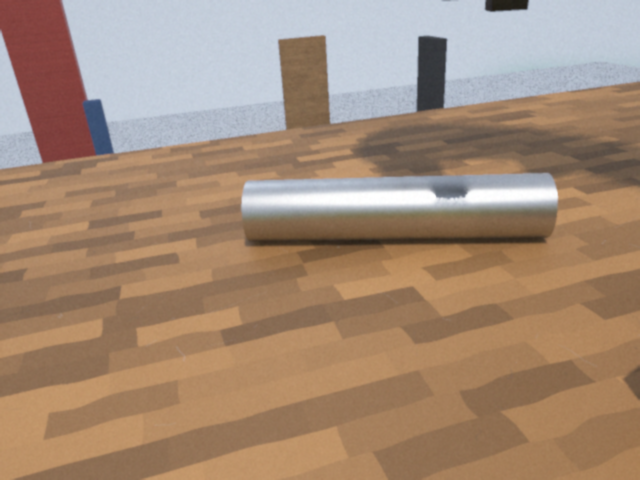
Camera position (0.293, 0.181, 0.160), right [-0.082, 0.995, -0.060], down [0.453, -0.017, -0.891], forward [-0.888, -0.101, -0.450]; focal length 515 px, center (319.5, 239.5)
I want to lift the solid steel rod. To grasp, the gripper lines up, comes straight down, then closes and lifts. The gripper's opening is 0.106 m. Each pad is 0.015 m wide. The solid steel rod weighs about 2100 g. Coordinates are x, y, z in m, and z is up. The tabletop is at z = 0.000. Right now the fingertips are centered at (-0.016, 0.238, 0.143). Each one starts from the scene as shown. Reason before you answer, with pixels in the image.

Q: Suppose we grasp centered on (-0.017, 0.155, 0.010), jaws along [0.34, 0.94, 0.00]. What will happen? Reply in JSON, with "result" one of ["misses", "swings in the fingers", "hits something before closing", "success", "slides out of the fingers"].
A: Open fingertips: (263, 220) and (409, 240)
Their height above the table: 0.010 m
Way in: a finger hits the solid steel rod at (252, 182).
Answer: {"result": "hits something before closing"}

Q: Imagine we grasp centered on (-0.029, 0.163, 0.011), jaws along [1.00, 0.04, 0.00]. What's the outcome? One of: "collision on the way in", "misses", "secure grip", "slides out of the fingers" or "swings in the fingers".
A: Open fingertips: (344, 257) and (345, 191)
Their height above the table: 0.011 m
Way in: clear.
The fingers overlap it by 0.030 m from their tips.
Width at the pads: 0.042 m
Once gripped, the pads press on it head-on.
Weight: about 2100 g
Center of mass: (393, 208), 0.033 m horizontally from the middle of where it's gripped
That's more twist than the pads can resist.
Answer: swings in the fingers
